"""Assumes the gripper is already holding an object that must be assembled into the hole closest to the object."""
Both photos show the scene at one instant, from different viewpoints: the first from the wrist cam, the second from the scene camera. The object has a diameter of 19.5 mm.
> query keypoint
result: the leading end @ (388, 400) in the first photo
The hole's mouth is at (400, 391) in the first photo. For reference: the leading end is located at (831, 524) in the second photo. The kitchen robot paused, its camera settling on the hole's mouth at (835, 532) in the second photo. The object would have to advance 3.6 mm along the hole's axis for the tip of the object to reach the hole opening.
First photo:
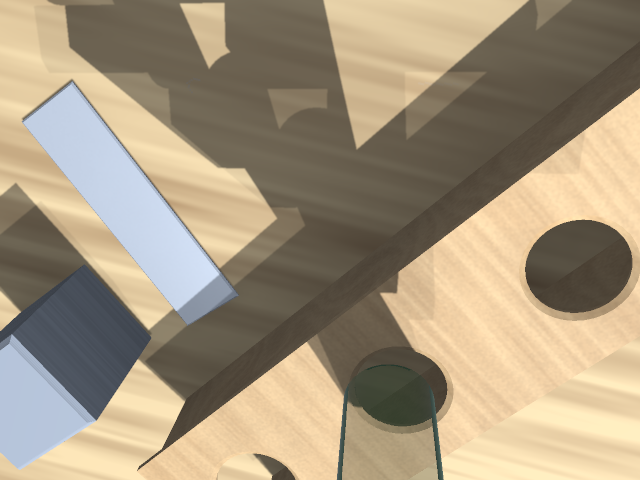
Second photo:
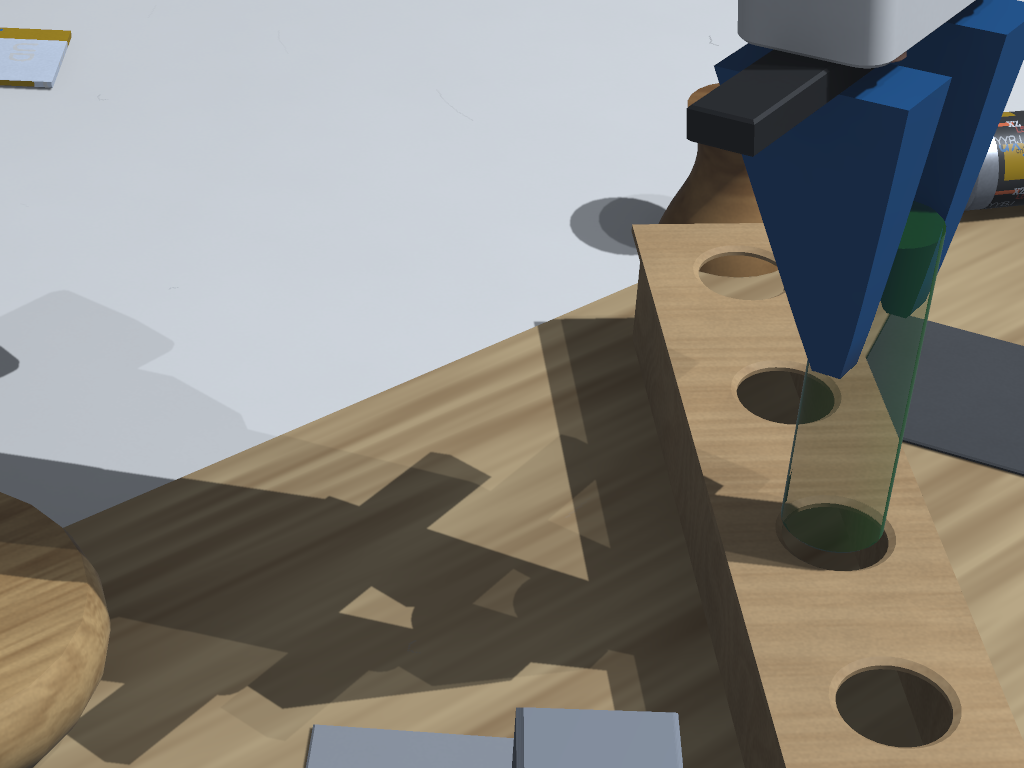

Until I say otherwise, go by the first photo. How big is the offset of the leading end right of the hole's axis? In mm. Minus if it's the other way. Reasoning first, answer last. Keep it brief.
Leading end at (388, 400), hole at (400, 391)
Gap along the axis ≈ 3.6 mm
Pushed straight in, it lands at (389, 390)
Its miss has a component of 11.4 px left
Scale that way ≈ 4.55 px/mm
Offset = 11.4 / 4.55 = 2.5 mm
Answer: -2.5
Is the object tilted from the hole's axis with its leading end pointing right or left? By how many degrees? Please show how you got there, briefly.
Leading end at (388, 400)
20 mm back along its center line: (389, 463)
If it were straight, that would be at (385, 463)
The difference has a component of 3.9 px right
At about 5.3 px/mm, that's 3.9 / 5.3 = 0.7 mm
Its back end leans asin(0.7 / 20) = 2° that way, so its leading end points left
Answer: left, 2°
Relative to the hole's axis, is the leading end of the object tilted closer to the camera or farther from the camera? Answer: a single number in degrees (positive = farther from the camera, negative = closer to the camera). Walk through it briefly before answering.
If it were straight, the object would be seen about 36° from end-on
It's seen about 36° from end-on
Its back end leans 36 - 36 = 0°
Answer: 0
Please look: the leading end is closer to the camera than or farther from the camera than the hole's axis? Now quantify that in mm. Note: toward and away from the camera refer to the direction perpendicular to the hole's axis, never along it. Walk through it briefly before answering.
The first photo: leading end at (388, 400), hole at (400, 391)
The second photo: leading end at (831, 524), hole at (835, 532)
Let g be the gap along the axis, d the offset away from the first photo's camera, and s the offset to the right in the first photo
s ≈ -2.5 mm
In the first photo it looks 2.0 mm out along the axis: 0.57 g + 0.82 d + 0.01 s = 2.0
In the second photo it looks 1.4 mm out along the axis: 0.79 g - 0.25 d + 0.57 s = 1.4
Solving: g = 3.6 mm, d = 0.0 mm
Answer: 0.0 mm
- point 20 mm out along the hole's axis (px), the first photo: (399, 451)
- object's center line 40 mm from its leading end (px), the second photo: (865, 346)
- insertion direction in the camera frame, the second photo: [-0.05, 0.82, 0.58]
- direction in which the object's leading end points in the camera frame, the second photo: [-0.07, 0.83, 0.55]
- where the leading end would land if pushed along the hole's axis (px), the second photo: (828, 538)
